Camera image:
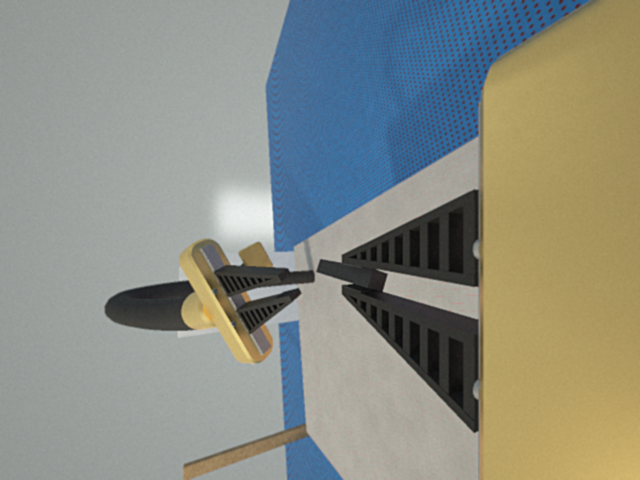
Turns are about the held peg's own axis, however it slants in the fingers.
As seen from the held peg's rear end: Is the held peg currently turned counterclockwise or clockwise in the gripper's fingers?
clockwise

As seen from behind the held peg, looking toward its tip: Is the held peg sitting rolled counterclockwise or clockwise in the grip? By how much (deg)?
clockwise, 20°
